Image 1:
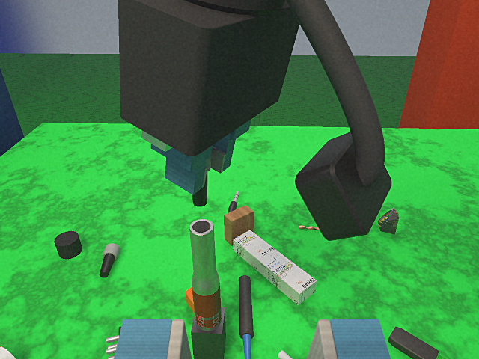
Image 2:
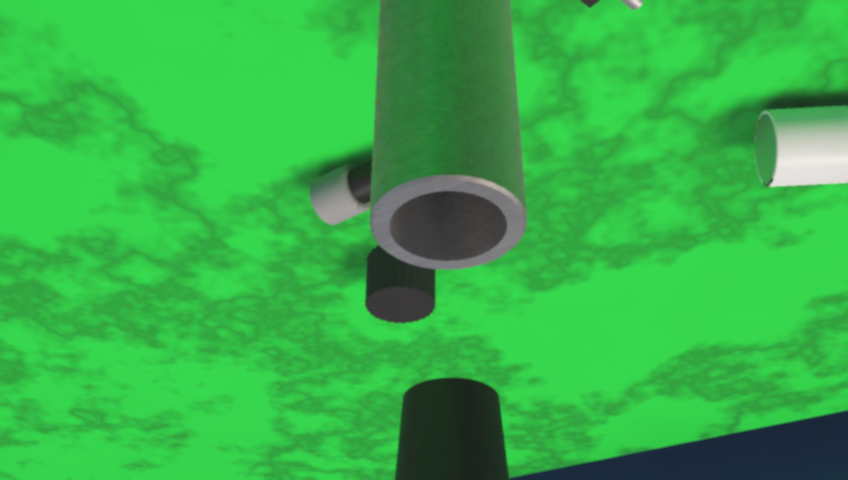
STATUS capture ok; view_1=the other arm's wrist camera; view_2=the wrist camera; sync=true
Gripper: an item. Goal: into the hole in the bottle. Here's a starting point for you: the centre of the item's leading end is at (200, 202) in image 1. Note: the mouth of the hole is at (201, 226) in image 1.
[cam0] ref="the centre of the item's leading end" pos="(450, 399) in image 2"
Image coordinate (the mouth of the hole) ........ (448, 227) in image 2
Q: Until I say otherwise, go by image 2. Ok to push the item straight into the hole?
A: Yes. It's lined up and straight, so push it straight in.
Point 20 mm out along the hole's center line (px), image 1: (199, 205)
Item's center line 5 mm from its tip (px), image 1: (199, 197)
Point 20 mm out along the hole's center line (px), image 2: (450, 379)
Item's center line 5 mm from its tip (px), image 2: (451, 444)
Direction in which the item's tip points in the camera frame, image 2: [0.01, -0.81, 0.58]
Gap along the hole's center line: 23 mm
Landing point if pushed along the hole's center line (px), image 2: (448, 226)
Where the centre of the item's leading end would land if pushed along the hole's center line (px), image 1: (201, 226)
